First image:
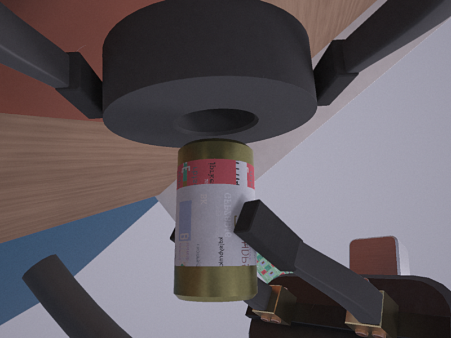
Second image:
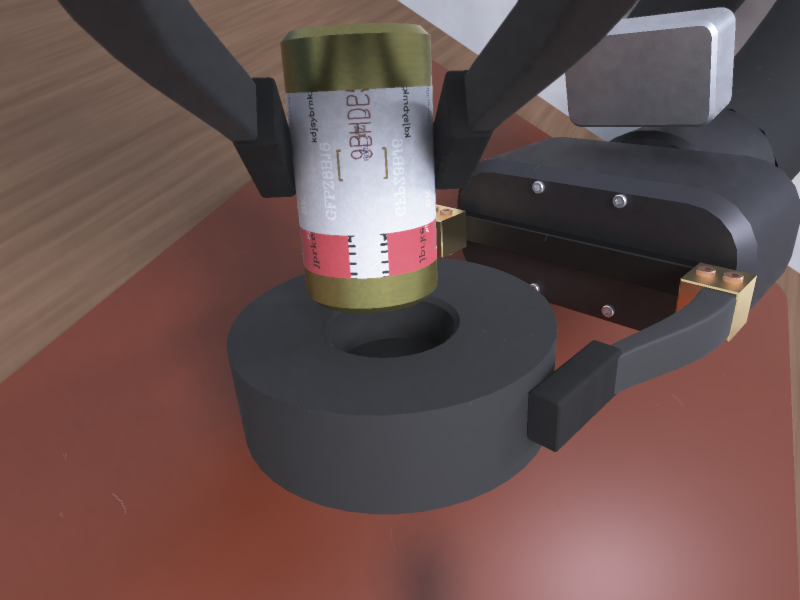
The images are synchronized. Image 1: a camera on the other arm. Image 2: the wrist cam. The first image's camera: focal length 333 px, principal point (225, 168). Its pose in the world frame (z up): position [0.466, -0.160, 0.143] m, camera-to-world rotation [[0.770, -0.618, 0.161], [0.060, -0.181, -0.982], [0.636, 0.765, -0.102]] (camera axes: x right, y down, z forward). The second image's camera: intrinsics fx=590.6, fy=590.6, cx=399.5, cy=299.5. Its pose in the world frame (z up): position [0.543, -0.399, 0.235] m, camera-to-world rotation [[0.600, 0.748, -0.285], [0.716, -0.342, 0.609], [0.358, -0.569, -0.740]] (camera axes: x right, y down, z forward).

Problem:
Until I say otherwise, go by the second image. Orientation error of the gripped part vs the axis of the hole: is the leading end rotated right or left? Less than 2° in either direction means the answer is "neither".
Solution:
neither
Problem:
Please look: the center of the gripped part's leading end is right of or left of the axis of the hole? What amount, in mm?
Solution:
Left, 4 mm
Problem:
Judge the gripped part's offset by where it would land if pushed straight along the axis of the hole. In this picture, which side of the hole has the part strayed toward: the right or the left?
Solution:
It has strayed toward the left.
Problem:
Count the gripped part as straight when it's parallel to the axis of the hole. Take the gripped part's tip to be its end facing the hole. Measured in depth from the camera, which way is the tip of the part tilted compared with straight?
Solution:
Toward the camera
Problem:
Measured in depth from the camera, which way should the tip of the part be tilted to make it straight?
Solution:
Away from the camera
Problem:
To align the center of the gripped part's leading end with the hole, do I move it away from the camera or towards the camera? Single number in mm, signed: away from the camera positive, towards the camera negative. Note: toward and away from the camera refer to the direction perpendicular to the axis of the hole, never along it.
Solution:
3
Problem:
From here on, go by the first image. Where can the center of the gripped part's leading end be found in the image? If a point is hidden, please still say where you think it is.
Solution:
(215, 149)
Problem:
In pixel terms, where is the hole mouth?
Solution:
(215, 123)
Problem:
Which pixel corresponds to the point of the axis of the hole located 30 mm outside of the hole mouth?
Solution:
(220, 190)
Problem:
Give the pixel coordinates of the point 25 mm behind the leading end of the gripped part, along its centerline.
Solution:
(215, 203)
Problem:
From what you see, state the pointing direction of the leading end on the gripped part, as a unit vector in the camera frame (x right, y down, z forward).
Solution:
[-0.01, -0.97, 0.26]
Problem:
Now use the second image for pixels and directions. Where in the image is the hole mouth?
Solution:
(390, 321)
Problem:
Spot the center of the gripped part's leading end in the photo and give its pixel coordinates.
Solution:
(372, 292)
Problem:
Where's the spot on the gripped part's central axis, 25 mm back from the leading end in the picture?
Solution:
(366, 198)
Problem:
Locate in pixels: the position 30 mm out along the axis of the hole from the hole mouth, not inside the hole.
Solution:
(383, 217)
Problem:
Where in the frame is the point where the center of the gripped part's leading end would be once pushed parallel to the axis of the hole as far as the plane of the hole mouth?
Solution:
(375, 327)
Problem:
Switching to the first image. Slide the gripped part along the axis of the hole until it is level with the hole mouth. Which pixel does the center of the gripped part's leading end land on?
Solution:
(214, 127)
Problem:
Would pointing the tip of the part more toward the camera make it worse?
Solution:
No
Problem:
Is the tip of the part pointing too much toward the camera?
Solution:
No
